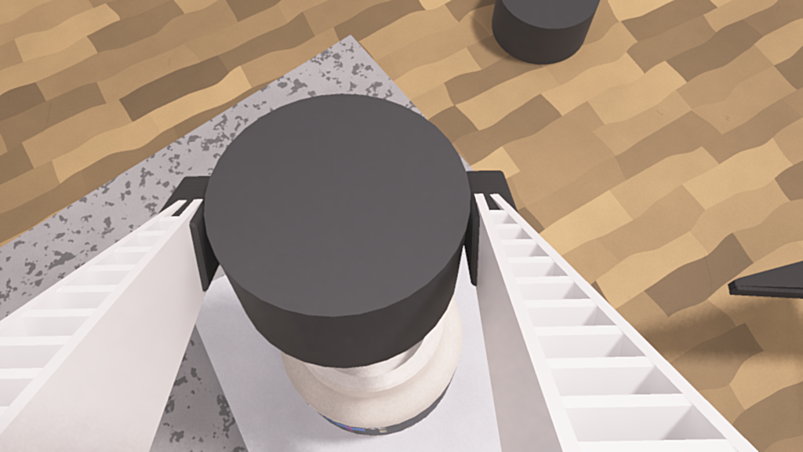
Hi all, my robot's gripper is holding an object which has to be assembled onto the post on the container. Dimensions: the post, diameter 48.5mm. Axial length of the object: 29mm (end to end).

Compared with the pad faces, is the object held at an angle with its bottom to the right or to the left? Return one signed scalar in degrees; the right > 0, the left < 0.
-1

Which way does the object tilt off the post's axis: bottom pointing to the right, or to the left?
Left

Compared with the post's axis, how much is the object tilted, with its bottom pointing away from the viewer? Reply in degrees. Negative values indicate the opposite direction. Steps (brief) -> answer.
If it were straight, the object would be seen about 20° from end-on
It's seen about 28° from end-on
Its top leans 28 - 20 = 8° away from the viewer, so its bottom points toward the viewer
Answer: -8

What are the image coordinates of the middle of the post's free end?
(366, 311)

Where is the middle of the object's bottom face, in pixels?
(348, 261)

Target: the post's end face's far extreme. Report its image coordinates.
(348, 243)

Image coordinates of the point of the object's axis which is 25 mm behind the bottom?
(339, 204)

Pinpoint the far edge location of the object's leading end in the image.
(325, 174)

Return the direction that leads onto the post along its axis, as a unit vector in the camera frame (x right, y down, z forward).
[0.01, 0.38, 0.92]

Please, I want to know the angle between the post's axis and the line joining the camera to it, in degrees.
15 degrees

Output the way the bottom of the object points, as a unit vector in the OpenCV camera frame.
[-0.01, 0.51, 0.86]

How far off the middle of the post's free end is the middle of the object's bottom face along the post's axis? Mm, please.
47.5 mm

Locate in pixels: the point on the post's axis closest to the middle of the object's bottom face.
(353, 260)

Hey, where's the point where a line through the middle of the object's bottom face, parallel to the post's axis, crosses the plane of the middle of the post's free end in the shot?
(361, 312)
